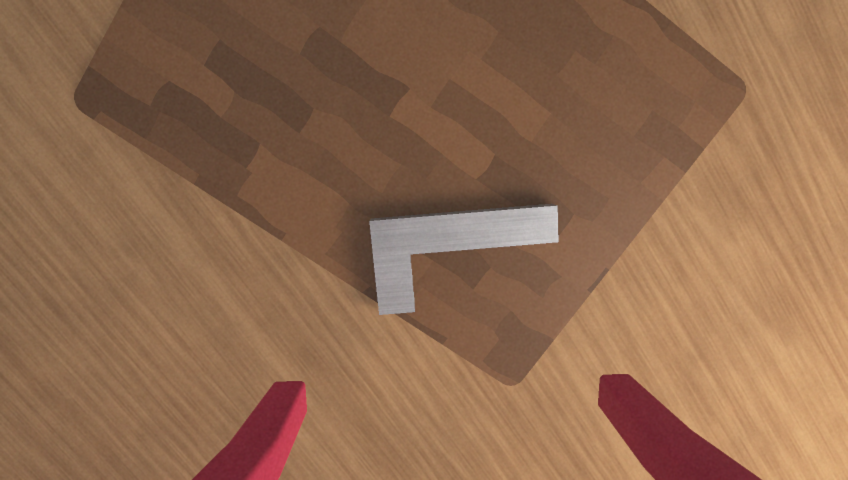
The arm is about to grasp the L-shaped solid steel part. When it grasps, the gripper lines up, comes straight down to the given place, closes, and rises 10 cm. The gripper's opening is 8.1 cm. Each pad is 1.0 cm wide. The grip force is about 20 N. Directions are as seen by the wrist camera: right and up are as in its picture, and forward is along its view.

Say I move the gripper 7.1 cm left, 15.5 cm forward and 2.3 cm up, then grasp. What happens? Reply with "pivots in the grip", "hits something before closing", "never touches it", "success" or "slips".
hits something before closing

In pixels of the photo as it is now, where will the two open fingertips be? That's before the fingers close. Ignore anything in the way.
(256, 273) and (388, 271)
